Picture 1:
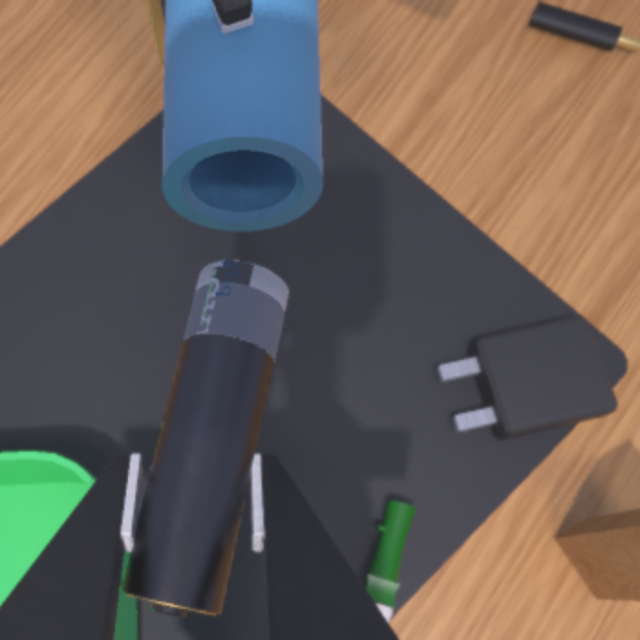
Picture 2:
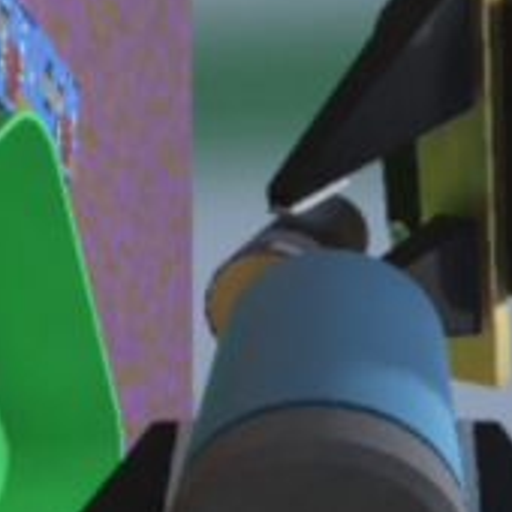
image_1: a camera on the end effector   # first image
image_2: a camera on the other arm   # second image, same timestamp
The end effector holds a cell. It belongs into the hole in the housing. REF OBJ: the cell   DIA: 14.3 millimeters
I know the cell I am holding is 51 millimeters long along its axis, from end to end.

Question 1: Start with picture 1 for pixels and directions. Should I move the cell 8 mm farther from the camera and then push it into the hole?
Not yet. That move goes the wrong way. Swing the cell's tail end 12° right and 5° farther from the camera, pivoting on its tip. Shift the cell 8 mm closer to the camera. Then guide it straight in.

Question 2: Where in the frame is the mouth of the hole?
(242, 189)

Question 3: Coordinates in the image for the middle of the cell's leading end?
(244, 284)

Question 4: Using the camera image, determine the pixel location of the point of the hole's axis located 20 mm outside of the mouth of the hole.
(243, 319)

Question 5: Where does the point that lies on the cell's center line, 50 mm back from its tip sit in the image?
(169, 604)

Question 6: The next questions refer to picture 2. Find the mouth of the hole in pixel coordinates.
(332, 354)

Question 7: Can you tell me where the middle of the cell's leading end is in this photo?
(265, 310)

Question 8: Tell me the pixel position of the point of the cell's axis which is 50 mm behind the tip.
(324, 236)

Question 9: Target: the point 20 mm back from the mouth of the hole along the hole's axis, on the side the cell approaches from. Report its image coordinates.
(338, 276)

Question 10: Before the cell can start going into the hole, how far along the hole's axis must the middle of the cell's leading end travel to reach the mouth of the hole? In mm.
11 mm

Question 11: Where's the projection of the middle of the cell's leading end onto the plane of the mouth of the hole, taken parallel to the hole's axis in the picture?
(255, 355)

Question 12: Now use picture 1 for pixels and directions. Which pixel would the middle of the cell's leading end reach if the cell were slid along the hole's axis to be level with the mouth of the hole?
(244, 219)
